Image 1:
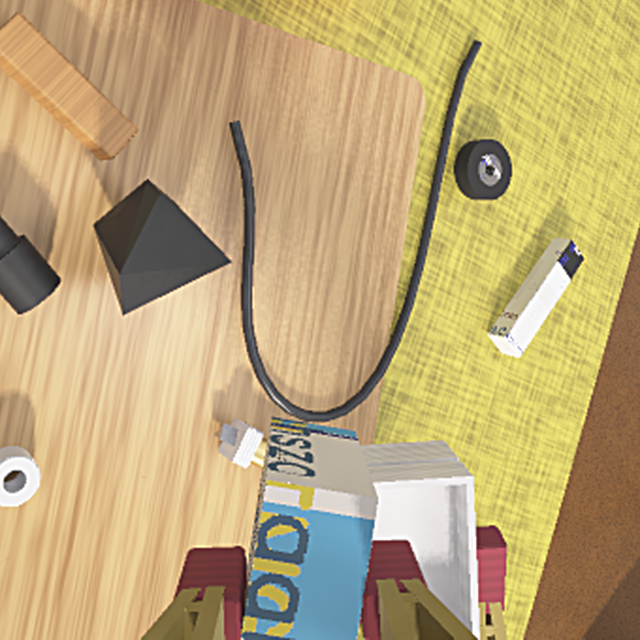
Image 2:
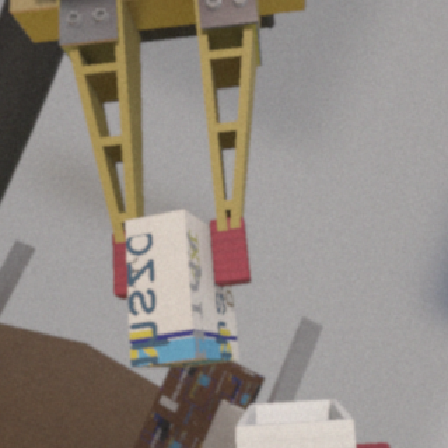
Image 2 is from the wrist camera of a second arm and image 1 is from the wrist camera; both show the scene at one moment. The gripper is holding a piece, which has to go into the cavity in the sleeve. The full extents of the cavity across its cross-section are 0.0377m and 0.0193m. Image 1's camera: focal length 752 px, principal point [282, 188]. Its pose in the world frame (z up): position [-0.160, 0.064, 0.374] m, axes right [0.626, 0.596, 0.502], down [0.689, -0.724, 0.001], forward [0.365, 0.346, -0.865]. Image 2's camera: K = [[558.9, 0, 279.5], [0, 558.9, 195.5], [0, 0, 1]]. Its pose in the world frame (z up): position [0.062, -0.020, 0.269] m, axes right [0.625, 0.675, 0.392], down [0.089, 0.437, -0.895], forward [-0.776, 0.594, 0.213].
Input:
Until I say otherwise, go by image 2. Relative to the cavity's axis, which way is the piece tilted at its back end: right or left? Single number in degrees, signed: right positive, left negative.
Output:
-3
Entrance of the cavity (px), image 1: [424, 577]
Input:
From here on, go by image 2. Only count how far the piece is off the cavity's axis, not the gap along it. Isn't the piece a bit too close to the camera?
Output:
No
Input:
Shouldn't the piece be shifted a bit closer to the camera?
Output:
Yes
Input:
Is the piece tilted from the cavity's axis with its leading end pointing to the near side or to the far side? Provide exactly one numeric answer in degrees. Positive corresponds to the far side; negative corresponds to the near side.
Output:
-4
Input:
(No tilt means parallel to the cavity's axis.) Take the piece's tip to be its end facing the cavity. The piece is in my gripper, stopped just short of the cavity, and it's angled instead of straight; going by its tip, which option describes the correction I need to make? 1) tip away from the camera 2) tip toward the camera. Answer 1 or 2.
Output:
1
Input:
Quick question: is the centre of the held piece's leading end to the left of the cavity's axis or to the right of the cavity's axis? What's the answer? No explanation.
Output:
Left
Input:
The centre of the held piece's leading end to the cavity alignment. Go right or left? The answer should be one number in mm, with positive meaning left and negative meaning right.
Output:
-24.5
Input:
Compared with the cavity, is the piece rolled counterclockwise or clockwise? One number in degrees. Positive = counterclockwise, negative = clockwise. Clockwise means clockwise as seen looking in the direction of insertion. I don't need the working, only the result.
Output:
-12
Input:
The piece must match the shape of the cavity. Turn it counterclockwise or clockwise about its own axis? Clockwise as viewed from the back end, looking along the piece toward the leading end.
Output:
Counterclockwise
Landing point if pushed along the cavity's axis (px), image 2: [191, 408]
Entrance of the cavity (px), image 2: [293, 410]
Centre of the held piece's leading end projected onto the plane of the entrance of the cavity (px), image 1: [293, 491]
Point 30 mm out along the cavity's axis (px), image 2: [285, 276]
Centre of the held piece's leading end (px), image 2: [190, 363]
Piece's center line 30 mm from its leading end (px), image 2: [182, 252]
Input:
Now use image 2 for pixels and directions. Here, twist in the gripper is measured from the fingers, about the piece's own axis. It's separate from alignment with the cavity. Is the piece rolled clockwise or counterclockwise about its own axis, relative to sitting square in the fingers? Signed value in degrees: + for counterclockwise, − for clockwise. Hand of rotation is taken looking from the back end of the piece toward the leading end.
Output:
-12
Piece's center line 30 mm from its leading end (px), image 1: [301, 590]
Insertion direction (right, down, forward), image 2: [0.06, 0.96, -0.26]
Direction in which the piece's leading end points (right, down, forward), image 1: [0.00, 0.06, 1.00]
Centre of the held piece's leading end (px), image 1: [298, 515]
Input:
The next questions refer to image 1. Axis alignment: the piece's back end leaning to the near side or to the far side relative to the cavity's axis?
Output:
Near side
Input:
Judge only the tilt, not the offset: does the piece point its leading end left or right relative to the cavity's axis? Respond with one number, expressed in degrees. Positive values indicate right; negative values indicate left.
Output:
2
